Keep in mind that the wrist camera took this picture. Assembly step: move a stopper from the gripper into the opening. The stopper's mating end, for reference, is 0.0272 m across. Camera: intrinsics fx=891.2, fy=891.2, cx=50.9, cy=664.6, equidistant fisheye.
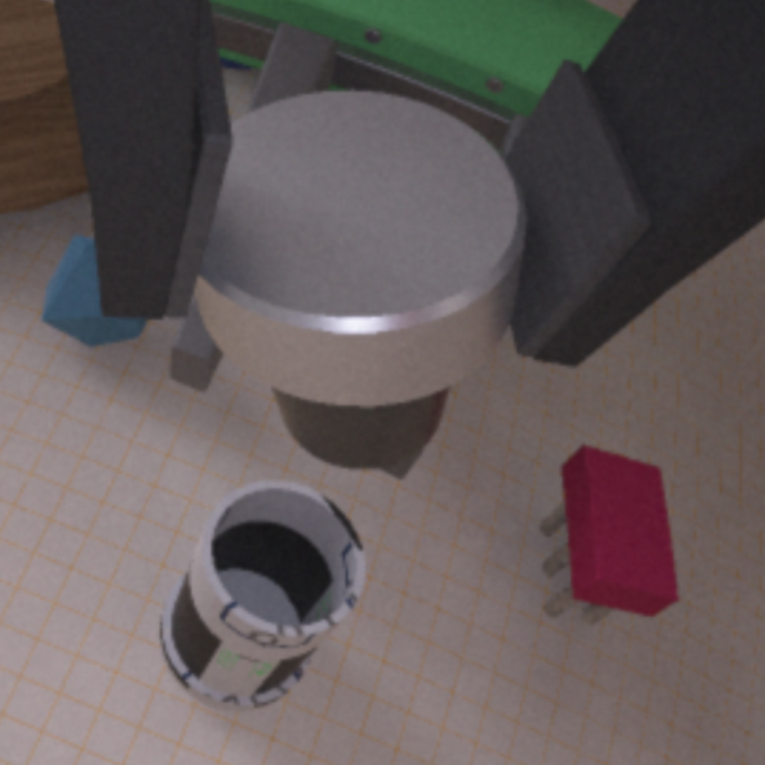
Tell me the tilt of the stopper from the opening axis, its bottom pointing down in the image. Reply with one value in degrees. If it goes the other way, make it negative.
1
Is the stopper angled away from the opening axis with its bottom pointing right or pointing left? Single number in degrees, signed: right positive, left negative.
19
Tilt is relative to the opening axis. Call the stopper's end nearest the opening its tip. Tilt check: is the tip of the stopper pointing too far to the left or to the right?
right
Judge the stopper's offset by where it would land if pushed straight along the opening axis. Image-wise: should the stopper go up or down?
Down
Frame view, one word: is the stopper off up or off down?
up
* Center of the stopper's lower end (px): (361, 397)
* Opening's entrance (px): (285, 555)
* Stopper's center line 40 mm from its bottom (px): (347, 190)
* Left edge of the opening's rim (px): (211, 553)
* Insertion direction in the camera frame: [-0.02, 0.30, 0.95]
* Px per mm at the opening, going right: 5.1
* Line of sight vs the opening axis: 29°
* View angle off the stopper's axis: 34°
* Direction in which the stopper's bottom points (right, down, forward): [0.32, 0.30, 0.90]
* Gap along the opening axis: 47 mm
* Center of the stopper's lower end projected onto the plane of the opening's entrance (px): (281, 538)
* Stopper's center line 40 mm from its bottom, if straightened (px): (468, 196)
